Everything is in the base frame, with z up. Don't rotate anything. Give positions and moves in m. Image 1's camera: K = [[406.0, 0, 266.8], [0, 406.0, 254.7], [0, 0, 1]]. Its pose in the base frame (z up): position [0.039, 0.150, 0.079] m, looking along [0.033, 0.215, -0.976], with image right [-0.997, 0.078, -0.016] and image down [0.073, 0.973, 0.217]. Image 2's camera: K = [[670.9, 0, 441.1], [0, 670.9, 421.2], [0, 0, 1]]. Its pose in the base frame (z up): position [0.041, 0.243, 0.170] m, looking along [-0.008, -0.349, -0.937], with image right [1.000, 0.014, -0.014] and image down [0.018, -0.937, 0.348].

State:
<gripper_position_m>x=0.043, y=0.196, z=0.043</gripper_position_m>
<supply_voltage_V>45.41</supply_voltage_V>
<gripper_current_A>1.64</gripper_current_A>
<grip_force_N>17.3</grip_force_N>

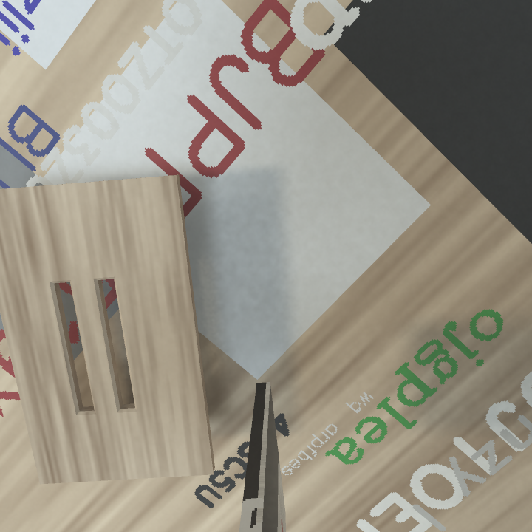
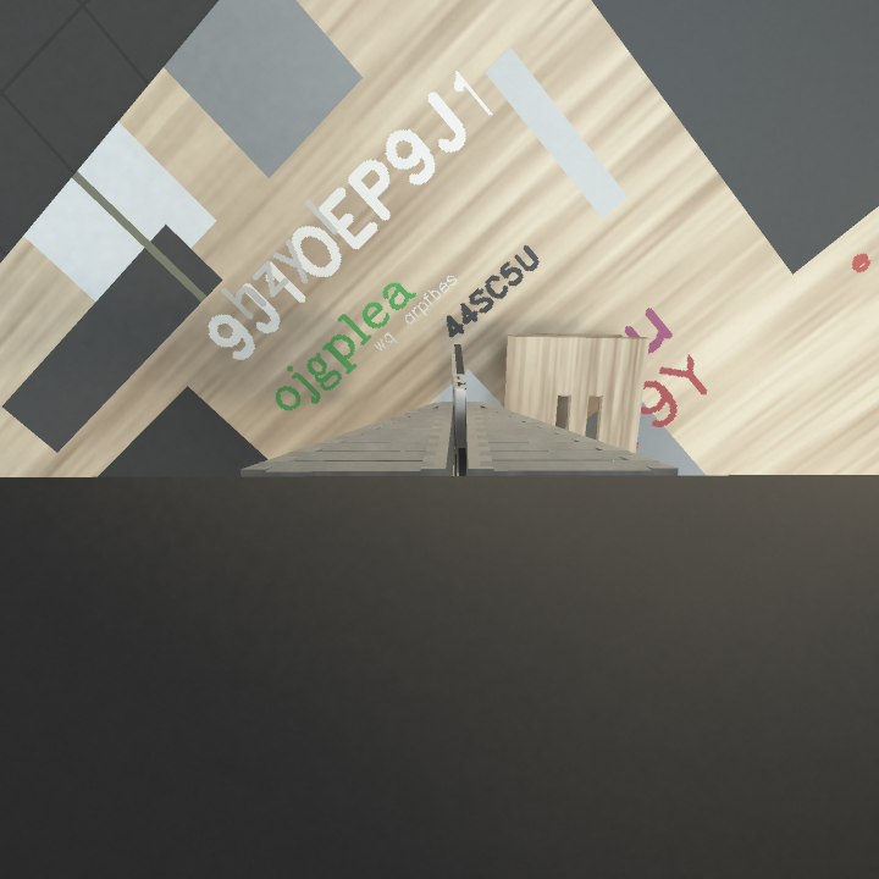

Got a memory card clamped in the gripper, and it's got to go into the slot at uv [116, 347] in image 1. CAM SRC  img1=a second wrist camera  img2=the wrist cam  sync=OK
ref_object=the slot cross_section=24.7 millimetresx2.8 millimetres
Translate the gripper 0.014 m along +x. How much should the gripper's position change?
x=0.014, y=0.000, z=0.000
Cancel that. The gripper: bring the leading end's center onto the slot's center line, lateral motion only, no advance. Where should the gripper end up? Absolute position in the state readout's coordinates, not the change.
x=0.069, y=0.181, z=0.043
